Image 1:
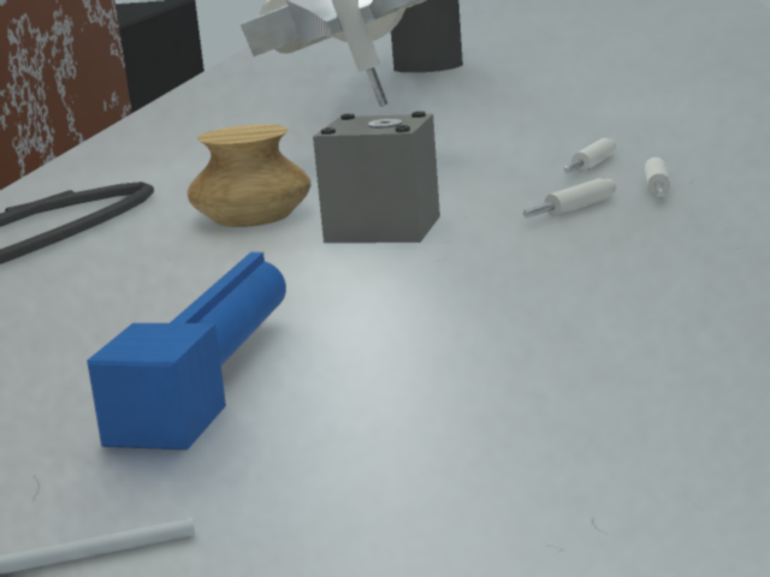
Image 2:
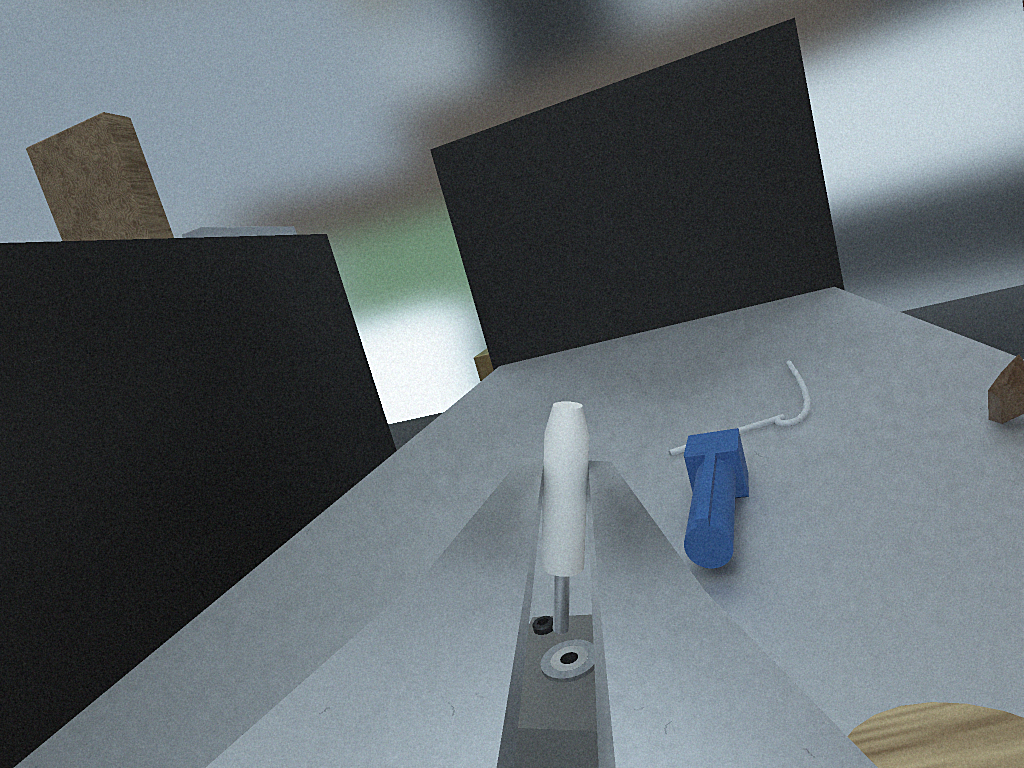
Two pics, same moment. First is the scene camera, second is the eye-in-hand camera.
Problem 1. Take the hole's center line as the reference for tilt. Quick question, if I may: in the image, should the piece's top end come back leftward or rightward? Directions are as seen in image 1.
It should come back 16° rightward.
